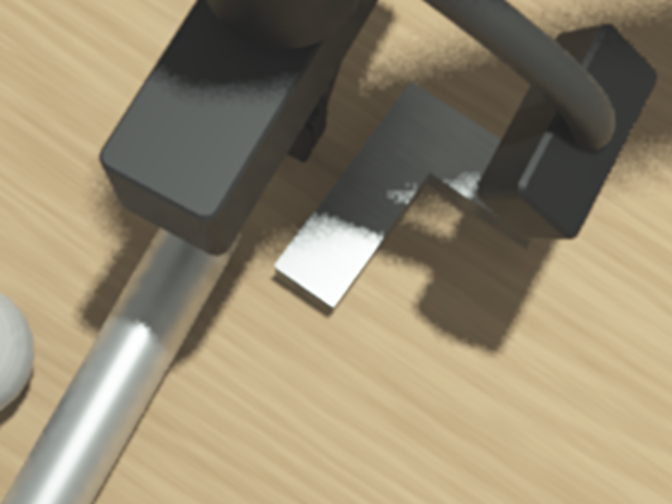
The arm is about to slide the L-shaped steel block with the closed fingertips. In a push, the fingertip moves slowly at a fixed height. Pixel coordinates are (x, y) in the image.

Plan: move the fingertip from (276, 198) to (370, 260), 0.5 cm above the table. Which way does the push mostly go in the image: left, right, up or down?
right

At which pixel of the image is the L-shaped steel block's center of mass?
(414, 192)

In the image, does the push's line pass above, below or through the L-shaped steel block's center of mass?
Below it

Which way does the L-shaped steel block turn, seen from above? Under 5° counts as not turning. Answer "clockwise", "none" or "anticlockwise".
anticlockwise
